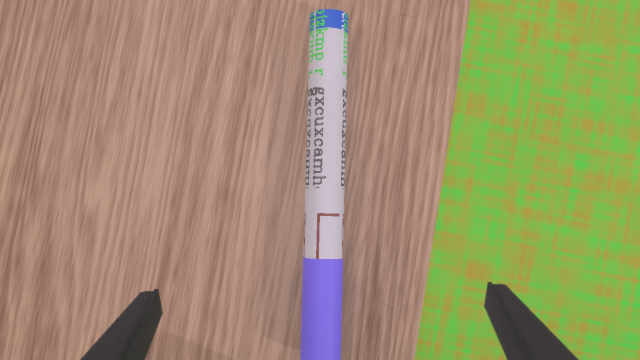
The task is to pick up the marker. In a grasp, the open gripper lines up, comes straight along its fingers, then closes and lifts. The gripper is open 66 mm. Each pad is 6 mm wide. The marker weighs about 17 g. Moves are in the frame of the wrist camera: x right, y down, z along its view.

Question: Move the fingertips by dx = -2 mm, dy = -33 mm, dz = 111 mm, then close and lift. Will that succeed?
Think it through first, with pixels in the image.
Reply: Open fingertips: (236, 159) and (398, 155)
Their height above the table: 8 mm
Way in: clear.
The fingers overlap it by 10 mm from their tips.
Width at the pads: 15 mm
Once gripped, the pads press on it head-on.
Weight: about 17 g
Center of mass: (324, 184)
The pads can hold that.
Answer: Yes.
